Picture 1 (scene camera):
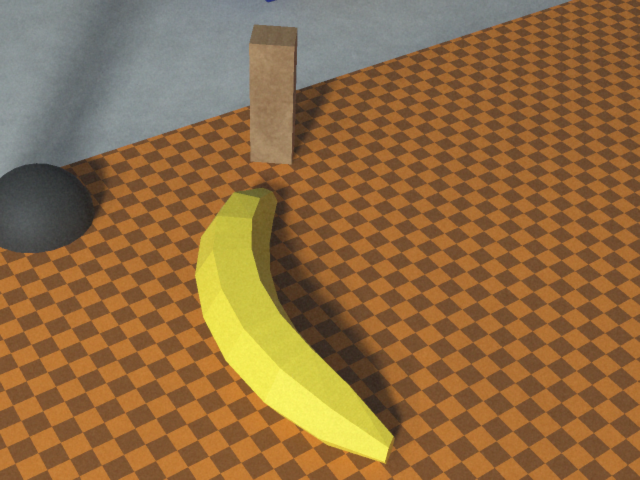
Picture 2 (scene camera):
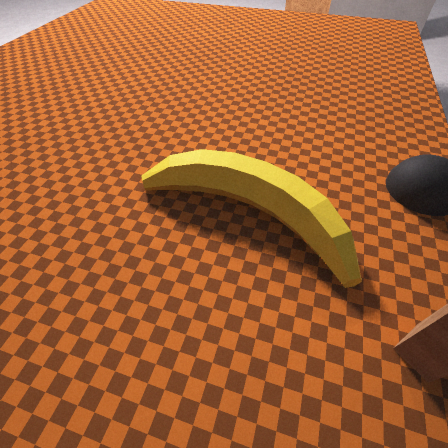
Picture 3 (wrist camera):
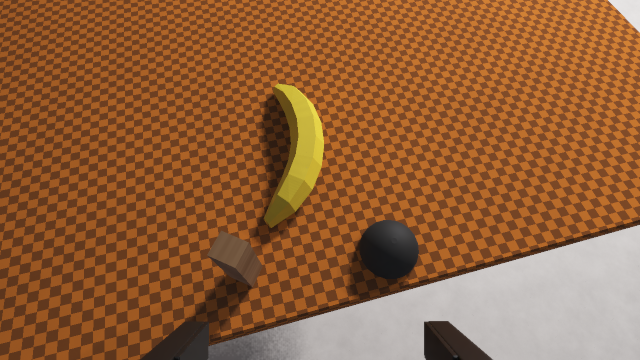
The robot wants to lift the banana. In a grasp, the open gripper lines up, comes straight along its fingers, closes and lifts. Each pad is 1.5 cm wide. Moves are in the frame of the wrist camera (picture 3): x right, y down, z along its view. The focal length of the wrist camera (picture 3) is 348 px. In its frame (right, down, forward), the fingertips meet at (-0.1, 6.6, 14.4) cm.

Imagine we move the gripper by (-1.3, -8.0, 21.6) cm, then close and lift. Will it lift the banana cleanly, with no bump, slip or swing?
Yes.

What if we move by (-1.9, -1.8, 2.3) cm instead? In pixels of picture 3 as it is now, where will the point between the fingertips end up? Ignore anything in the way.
(277, 280)

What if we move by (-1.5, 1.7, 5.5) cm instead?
(291, 325)
